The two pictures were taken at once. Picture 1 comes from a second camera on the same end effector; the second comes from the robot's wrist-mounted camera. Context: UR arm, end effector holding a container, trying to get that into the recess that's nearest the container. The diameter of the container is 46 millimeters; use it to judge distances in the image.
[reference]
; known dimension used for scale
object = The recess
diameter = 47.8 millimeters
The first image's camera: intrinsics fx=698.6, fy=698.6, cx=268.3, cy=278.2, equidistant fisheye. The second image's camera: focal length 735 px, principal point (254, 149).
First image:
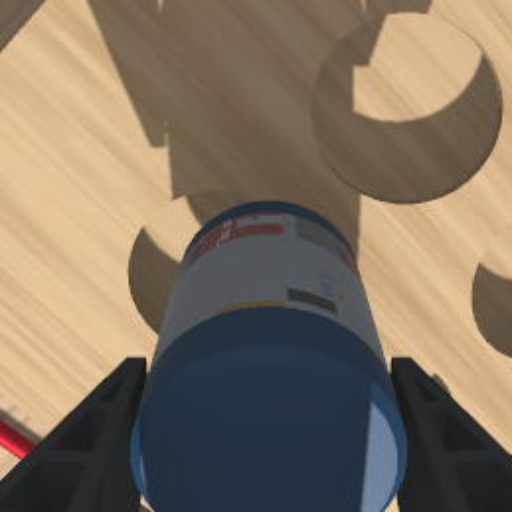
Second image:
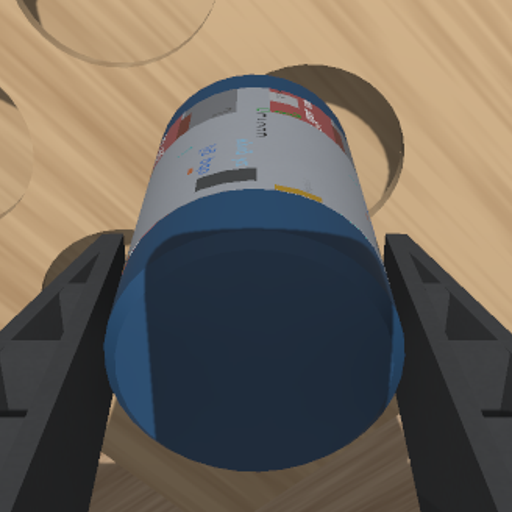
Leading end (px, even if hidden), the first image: (268, 284)
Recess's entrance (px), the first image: (218, 279)
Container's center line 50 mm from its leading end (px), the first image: (268, 392)
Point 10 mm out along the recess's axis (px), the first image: (215, 295)
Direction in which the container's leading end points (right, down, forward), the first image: [0.00, -0.41, 0.91]
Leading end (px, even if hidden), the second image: (254, 162)
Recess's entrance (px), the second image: (307, 157)
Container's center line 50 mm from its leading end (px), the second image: (254, 278)
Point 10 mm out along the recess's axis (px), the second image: (310, 174)
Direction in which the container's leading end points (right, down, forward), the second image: [0.00, -0.41, 0.91]
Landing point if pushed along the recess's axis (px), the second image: (254, 157)
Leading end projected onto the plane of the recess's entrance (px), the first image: (268, 279)

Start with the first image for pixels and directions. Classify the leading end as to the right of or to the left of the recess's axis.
Right

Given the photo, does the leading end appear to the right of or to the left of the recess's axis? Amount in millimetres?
Right, 13.0 mm

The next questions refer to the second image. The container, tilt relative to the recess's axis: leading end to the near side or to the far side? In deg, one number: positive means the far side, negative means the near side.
0
